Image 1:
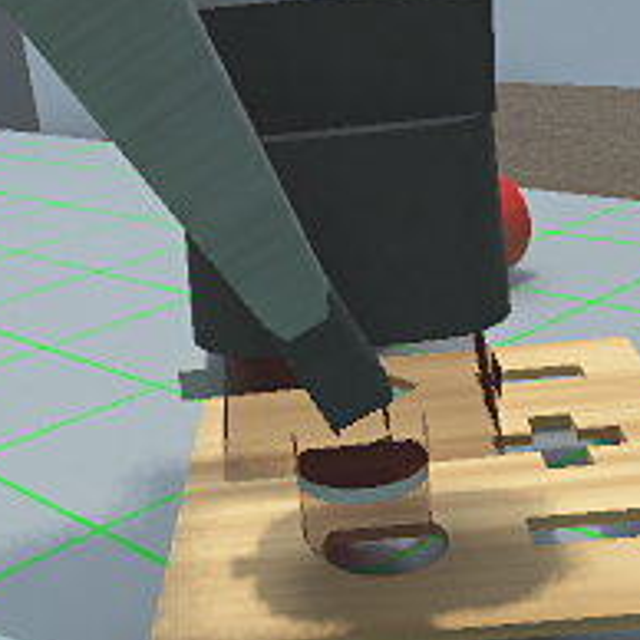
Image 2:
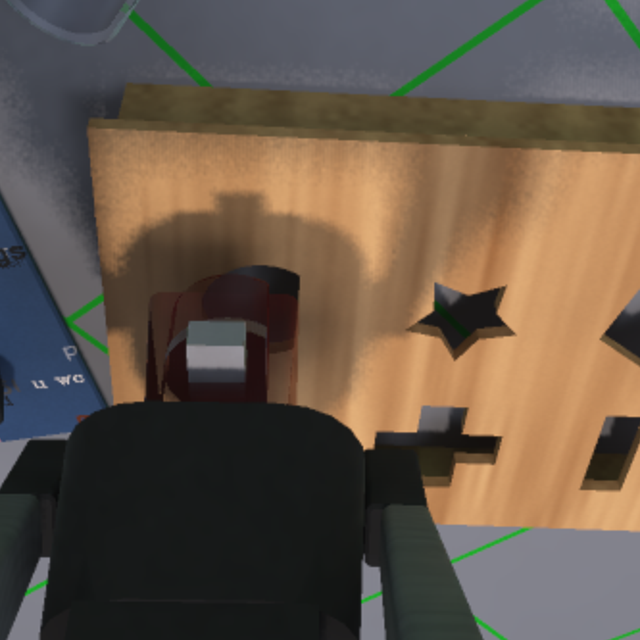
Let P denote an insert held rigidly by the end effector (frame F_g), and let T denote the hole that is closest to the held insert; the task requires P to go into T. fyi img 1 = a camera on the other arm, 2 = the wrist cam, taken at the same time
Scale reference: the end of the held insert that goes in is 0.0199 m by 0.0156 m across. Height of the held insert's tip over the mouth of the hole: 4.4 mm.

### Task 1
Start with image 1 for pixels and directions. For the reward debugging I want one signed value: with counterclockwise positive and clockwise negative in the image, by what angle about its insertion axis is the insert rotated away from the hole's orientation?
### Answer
2°
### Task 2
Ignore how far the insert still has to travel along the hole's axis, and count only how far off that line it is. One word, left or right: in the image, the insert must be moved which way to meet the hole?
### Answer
right
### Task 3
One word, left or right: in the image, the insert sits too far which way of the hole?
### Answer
left
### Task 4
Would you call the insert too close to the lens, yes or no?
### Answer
Yes
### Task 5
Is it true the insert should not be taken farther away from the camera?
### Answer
No
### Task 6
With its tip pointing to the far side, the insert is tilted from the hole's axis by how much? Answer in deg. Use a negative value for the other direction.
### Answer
0
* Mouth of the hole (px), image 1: (385, 543)
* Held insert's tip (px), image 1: (368, 533)
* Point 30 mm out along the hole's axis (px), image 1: (370, 366)
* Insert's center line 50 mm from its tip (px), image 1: (340, 210)
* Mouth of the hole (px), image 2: (262, 311)
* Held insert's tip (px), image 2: (233, 317)
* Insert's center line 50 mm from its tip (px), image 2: (211, 593)
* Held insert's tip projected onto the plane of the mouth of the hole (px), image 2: (235, 298)
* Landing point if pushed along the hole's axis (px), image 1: (370, 558)
